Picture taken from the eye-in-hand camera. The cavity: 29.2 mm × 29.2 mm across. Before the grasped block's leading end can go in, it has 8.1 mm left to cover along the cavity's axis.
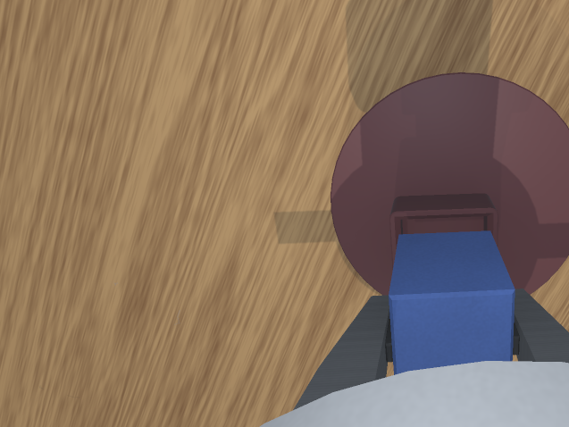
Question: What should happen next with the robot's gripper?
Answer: It's lined up and straight, so slide it straight in.
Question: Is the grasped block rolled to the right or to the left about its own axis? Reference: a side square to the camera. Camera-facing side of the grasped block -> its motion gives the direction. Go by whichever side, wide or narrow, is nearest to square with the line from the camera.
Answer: Right
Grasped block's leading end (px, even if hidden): (445, 272)
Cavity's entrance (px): (445, 259)
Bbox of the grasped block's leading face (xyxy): [401, 232, 487, 310]
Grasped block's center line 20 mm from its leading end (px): (449, 311)
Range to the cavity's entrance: 12.6 cm
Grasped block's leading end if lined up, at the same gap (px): (446, 272)
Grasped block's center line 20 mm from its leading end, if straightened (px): (449, 311)
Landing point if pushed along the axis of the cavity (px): (444, 259)
